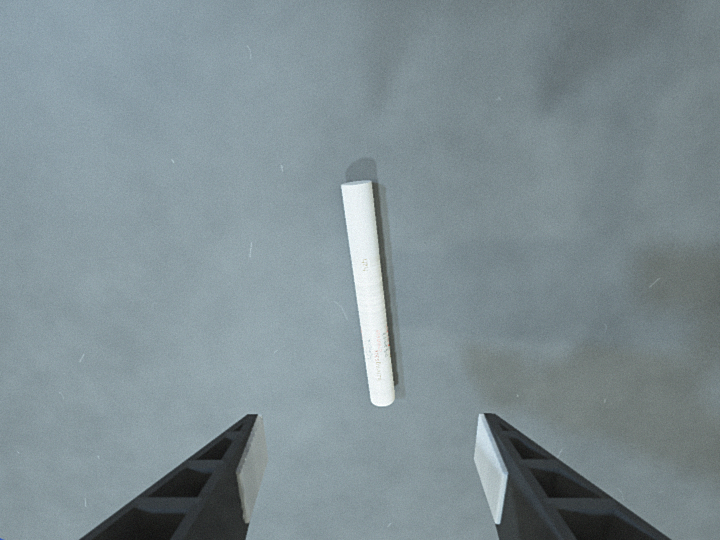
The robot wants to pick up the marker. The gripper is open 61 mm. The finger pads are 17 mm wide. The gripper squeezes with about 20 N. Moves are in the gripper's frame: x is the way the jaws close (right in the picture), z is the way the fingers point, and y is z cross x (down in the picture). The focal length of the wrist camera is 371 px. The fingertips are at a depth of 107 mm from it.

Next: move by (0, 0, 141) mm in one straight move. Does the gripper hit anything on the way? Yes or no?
Yes
